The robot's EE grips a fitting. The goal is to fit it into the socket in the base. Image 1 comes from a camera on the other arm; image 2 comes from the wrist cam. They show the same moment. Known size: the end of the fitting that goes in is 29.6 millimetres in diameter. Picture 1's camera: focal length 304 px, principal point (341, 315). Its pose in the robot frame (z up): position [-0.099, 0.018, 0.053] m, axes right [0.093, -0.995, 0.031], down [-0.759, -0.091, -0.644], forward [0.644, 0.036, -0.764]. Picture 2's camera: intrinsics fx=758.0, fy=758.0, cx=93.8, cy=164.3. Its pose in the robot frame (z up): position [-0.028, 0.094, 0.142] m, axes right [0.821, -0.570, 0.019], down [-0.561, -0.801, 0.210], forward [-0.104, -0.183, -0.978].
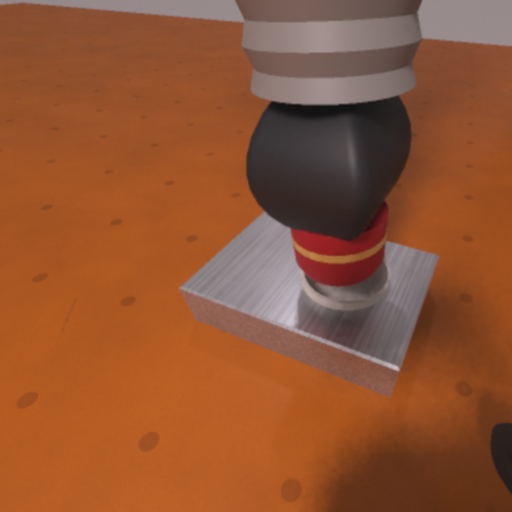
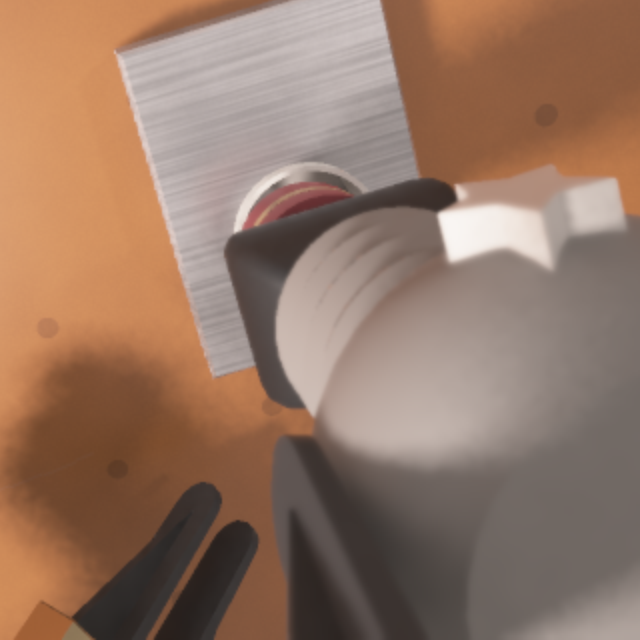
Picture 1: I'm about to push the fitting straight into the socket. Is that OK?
No. Tilt the fitting's tail end 3° right and 3° closer to the camera, pivoting on its leading end. Shift the fitting 2.3 mm right and 2.9 mm farther from the camera. Then slide it straight in.

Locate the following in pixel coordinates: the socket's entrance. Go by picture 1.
(346, 270)

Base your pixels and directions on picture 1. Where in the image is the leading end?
(340, 260)

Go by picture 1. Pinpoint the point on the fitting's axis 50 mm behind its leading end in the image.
(333, 77)

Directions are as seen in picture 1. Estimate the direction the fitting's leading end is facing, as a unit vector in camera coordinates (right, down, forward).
[0.03, 0.68, 0.73]

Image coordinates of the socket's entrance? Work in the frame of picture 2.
(309, 236)

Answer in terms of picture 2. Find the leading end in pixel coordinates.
(302, 246)

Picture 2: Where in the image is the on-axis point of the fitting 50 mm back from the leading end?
(396, 326)

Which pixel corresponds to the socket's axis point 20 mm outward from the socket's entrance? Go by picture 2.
(339, 267)

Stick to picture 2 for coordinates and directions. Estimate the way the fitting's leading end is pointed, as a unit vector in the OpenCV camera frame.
[-0.02, -0.14, 0.99]

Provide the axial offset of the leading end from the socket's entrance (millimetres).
6.6 mm

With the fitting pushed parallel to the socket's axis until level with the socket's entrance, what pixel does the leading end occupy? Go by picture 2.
(293, 237)

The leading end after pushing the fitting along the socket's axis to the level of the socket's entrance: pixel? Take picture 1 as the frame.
(339, 275)
